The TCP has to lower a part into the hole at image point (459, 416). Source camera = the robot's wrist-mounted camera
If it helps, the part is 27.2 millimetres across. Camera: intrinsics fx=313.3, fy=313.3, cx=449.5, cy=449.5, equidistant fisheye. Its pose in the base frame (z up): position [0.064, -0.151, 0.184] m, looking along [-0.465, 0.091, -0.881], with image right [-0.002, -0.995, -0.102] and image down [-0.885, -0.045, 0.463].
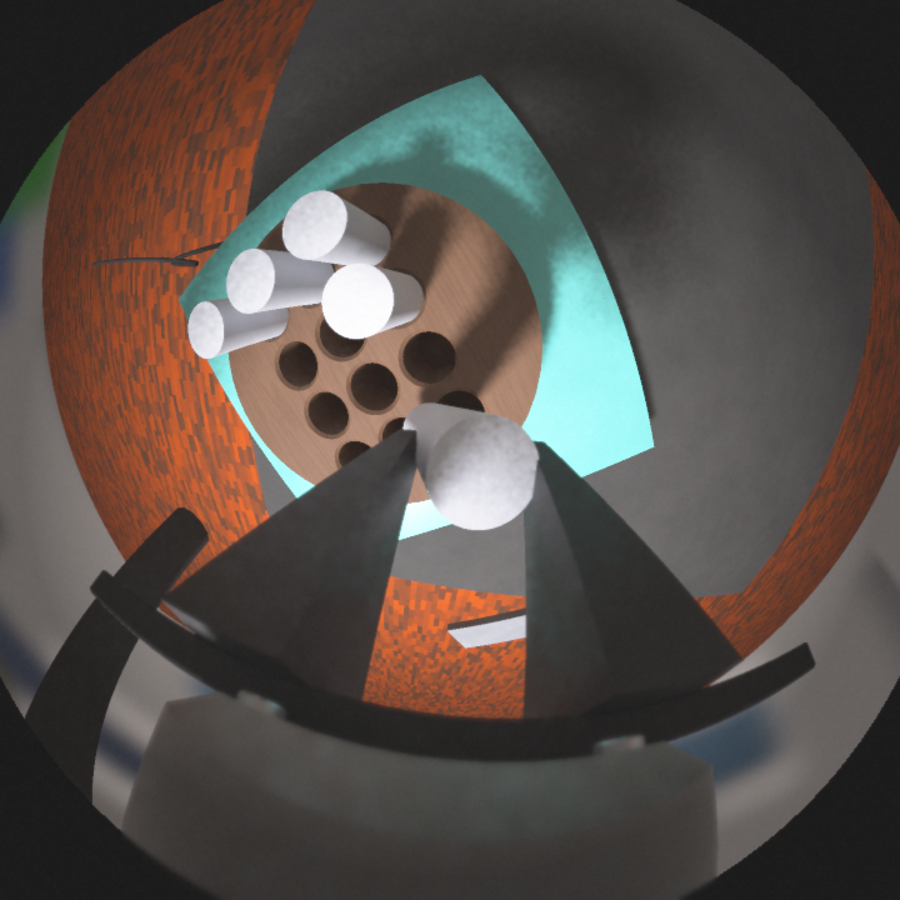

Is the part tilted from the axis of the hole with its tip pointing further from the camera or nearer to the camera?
further
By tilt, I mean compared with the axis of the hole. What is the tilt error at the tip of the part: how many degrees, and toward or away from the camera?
21.8° away from the camera
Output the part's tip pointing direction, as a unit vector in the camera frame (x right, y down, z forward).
[-0.20, -0.17, 0.96]
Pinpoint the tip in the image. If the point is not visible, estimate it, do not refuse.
[429, 429]
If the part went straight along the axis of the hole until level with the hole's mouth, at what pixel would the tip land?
[433, 420]
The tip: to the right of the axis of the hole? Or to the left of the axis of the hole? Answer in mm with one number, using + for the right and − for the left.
-13.2
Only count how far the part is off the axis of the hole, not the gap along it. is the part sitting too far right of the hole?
no
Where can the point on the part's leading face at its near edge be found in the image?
[434, 406]
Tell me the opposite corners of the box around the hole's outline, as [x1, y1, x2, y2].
[434, 391, 485, 439]
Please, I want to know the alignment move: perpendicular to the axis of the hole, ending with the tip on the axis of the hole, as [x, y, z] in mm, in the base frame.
[2.7, -14.5, 0.0]
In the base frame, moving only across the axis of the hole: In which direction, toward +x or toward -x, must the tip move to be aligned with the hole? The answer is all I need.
+x
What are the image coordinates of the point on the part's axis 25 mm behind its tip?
[437, 435]
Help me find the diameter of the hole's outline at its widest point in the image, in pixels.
52
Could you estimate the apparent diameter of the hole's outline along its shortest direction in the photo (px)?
47
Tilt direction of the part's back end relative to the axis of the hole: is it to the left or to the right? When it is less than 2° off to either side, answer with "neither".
right
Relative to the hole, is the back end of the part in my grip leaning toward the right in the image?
Yes
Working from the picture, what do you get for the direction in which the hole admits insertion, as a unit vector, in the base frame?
[0.00, 0.00, -1.00]
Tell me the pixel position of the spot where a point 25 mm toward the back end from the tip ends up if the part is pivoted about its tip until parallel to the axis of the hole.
[420, 452]
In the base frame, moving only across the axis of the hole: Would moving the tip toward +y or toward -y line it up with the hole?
-y
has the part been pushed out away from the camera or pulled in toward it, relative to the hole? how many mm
pushed out away from the camera, 6.6 mm
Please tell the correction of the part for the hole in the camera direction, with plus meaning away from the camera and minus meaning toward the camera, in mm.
-6.6 mm
